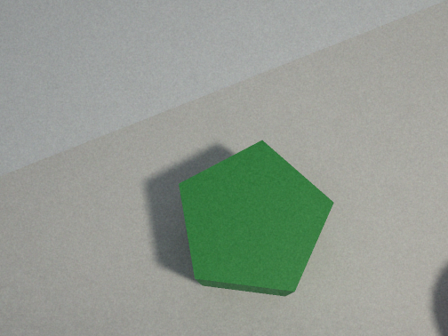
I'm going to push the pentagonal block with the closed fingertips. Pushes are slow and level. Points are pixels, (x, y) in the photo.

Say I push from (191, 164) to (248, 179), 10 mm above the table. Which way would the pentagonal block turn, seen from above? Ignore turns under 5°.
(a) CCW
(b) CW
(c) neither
b
